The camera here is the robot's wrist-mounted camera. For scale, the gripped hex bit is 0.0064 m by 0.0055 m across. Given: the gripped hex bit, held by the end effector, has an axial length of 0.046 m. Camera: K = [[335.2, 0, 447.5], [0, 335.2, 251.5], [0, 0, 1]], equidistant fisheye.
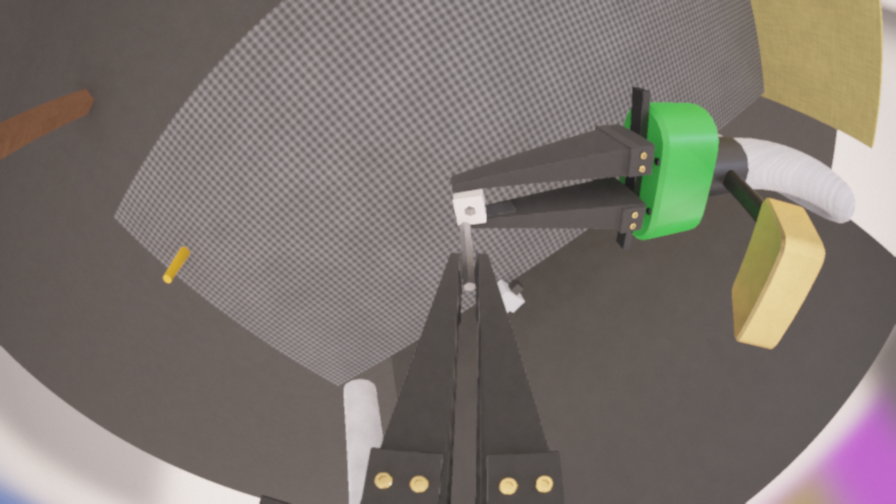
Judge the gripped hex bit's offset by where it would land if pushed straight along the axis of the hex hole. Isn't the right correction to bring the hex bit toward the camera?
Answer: Yes
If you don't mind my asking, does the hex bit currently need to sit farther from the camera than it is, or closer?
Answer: closer
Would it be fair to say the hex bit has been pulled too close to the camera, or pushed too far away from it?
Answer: pushed
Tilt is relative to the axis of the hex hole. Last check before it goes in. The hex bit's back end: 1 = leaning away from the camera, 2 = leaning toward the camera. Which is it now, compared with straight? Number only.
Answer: 1
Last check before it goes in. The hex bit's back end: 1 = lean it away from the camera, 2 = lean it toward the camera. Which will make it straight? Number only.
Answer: 2
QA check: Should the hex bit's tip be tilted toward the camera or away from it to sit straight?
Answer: The tip should be tilted 2° away from the camera.
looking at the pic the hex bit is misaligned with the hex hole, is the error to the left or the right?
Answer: to the left
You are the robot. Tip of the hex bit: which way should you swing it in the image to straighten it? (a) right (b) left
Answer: a
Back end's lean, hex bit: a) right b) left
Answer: a
